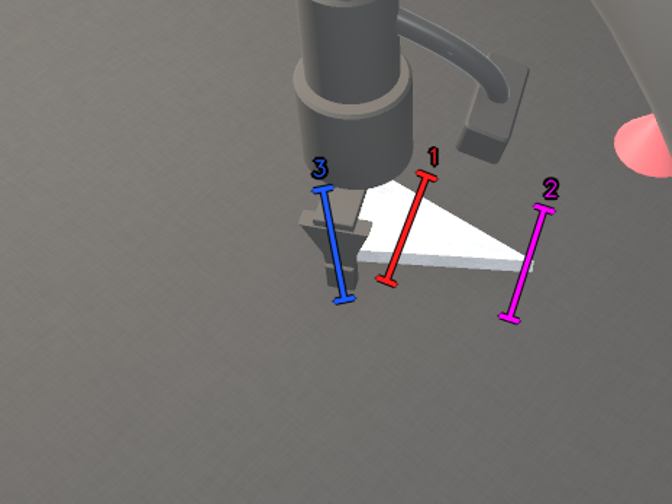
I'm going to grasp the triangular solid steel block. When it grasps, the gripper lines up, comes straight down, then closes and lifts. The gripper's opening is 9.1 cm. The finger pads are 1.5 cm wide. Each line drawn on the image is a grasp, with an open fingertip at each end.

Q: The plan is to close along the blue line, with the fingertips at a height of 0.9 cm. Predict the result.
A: It slips out as the fingers close.
